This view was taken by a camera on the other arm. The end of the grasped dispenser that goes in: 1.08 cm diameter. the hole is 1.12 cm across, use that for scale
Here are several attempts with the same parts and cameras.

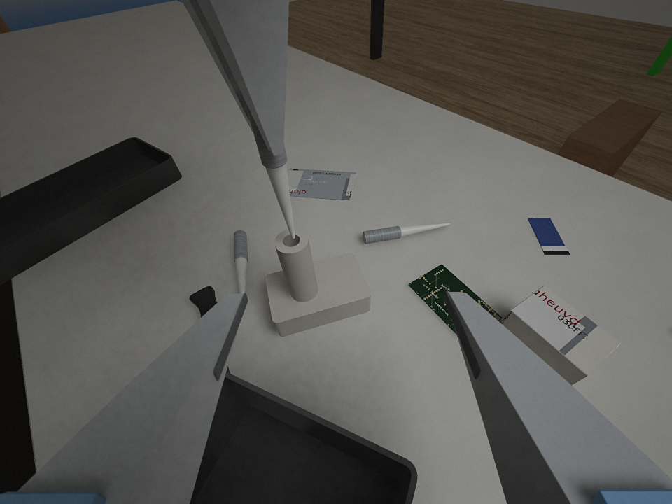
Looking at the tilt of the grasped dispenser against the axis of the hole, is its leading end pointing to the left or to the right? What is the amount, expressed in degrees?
0.0°

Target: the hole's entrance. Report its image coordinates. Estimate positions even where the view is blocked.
[291, 240]

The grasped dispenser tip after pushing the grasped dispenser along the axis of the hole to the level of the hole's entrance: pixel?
[294, 243]

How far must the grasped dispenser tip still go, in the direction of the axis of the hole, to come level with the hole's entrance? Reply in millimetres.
6 mm

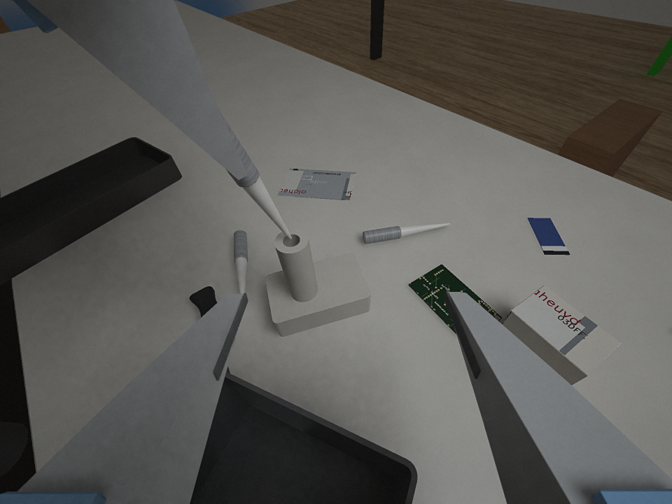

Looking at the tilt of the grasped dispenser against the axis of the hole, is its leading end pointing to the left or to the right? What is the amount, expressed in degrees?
Right, 14.2°

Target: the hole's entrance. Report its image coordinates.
[291, 240]

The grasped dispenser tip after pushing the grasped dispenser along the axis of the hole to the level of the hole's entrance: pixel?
[290, 238]

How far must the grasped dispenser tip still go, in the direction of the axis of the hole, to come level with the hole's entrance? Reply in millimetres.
1 mm

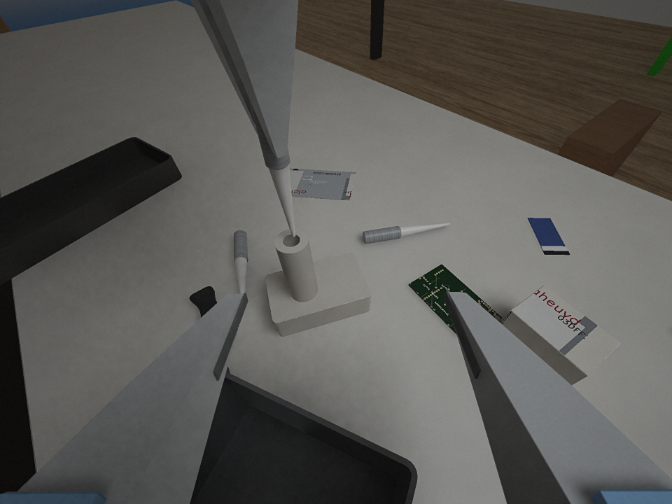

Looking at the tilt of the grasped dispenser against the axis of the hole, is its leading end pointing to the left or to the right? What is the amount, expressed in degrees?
Left, 1.0°

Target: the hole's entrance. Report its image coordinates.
[291, 240]

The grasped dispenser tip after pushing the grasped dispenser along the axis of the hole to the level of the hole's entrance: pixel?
[294, 239]

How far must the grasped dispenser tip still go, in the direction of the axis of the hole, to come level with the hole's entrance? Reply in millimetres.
3 mm

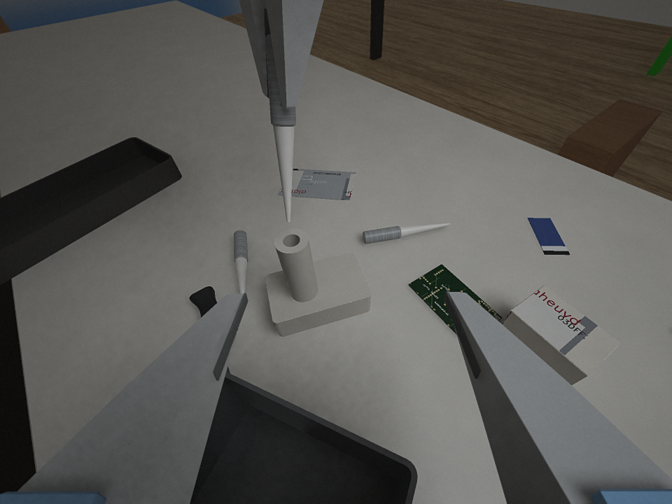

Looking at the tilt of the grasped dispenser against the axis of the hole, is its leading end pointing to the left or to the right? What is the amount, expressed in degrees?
Left, 10.5°

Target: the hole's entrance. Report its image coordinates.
[291, 240]

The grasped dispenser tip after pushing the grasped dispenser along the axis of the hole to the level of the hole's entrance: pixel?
[294, 243]

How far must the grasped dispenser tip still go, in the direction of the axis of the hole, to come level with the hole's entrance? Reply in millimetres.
20 mm
